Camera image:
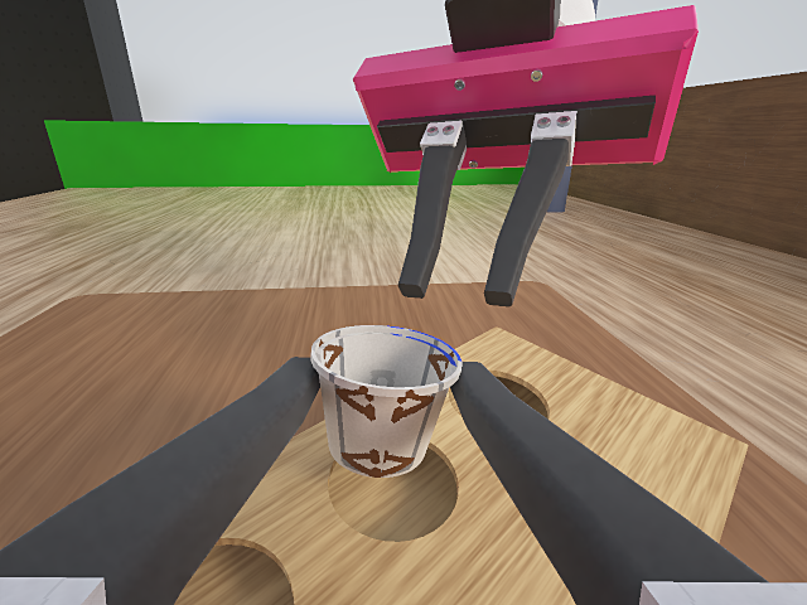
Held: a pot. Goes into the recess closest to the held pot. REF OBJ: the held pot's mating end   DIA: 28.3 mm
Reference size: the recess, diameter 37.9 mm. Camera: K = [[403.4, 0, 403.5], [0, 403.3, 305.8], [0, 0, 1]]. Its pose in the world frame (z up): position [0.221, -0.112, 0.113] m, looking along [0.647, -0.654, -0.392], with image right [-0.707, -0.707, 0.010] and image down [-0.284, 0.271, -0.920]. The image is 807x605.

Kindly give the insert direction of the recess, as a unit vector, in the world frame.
[0.09, 0.00, -1.00]
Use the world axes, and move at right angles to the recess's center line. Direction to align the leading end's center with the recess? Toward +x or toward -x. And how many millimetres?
-x, 7.4 mm
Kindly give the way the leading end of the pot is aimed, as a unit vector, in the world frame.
[0.00, 0.14, -0.99]
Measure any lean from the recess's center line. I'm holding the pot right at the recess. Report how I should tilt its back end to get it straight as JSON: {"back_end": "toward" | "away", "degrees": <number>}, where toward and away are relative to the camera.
{"back_end": "toward", "degrees": 9}
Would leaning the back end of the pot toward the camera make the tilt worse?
No
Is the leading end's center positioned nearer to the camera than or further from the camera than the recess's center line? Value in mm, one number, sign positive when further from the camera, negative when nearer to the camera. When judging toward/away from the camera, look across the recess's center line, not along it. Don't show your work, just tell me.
+5.1
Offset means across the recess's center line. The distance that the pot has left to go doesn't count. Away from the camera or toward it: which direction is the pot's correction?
Toward the camera.
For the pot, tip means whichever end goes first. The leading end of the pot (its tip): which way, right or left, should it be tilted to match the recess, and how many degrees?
Right, 2°
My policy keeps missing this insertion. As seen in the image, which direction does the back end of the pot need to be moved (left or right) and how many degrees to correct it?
Left, 2 degrees
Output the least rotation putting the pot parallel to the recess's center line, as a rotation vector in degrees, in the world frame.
[-8, -5, -1]
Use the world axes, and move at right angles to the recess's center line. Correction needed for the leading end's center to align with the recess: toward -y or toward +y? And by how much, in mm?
-y, 0.2 mm
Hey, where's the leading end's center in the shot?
[377, 443]
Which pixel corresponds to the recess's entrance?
[393, 478]
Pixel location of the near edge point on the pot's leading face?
[374, 477]
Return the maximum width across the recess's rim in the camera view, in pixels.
131 px
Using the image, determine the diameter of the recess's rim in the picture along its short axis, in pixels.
109 px
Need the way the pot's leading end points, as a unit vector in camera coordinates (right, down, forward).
[-0.11, 0.95, 0.30]
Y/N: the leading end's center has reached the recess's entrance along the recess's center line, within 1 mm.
no
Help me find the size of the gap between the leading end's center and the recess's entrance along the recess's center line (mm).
8.2 mm
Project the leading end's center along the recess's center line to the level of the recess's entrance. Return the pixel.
[376, 463]
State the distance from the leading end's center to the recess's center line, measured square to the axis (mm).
7.5 mm
